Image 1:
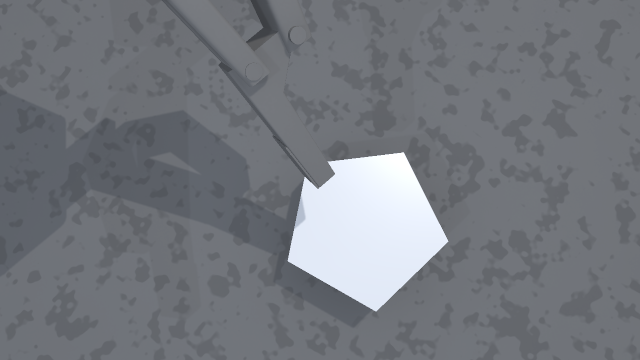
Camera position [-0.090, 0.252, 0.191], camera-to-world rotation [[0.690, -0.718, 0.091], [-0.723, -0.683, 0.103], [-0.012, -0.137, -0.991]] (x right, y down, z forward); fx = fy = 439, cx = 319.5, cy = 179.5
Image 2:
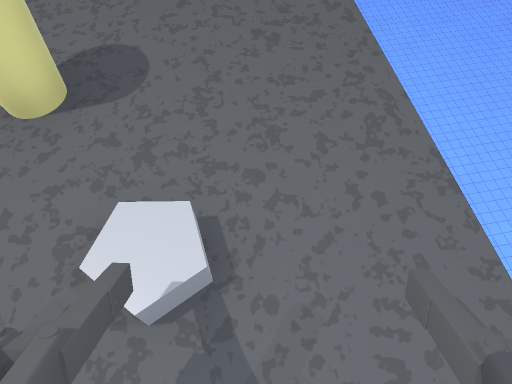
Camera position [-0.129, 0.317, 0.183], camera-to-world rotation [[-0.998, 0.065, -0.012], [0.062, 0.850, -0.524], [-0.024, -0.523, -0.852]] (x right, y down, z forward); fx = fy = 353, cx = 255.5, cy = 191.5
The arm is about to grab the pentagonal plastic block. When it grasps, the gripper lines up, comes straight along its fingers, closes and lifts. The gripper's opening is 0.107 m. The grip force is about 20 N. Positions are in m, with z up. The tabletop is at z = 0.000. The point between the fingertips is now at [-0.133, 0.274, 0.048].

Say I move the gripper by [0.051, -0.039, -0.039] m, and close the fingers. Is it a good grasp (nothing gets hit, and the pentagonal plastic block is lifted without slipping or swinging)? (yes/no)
yes

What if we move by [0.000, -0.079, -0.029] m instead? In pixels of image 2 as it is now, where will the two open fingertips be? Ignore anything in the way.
[164, 161] and [350, 163]
